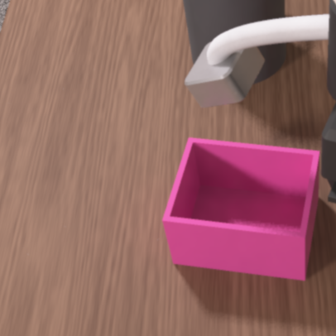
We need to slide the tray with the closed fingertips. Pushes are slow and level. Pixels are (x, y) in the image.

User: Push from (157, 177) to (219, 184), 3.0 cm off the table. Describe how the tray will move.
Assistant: It slides, and turns clockwise by about 15° (seen from above).

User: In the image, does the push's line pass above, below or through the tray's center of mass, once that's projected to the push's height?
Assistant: Above it

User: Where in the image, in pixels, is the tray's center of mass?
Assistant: (246, 212)
